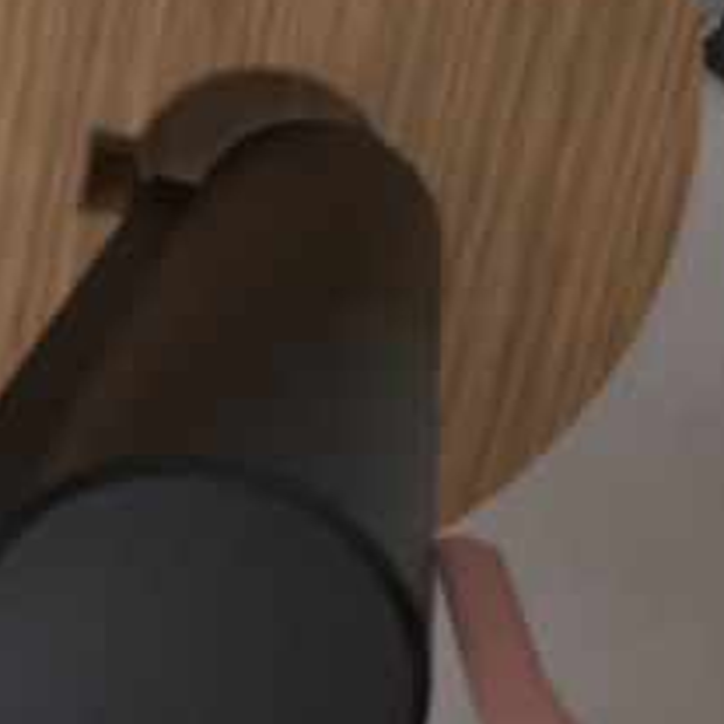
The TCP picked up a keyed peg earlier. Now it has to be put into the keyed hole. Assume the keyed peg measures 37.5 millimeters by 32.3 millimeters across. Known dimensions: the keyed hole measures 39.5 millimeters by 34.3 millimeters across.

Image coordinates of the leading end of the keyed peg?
(312, 242)
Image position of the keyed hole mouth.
(258, 203)
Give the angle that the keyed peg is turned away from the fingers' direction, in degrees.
9°
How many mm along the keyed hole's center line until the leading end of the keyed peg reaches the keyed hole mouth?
Can't tell exactly when looking along the axis: about 3 to 25 mm. A look from the side would help.
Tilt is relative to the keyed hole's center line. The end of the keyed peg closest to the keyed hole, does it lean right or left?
It leans right.
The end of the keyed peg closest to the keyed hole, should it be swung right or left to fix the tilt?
It should be swung left.
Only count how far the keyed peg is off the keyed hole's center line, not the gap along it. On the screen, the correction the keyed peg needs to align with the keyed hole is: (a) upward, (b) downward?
(a) upward
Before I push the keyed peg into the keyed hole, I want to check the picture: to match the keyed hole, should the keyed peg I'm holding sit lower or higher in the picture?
higher
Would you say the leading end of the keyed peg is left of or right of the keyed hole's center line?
Right
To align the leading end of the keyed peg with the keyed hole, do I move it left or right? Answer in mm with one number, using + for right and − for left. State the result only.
-6.5
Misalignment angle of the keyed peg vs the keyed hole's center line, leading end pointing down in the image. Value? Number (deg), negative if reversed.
-1
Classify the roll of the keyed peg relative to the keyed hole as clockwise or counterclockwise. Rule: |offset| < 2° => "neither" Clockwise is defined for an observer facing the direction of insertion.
neither
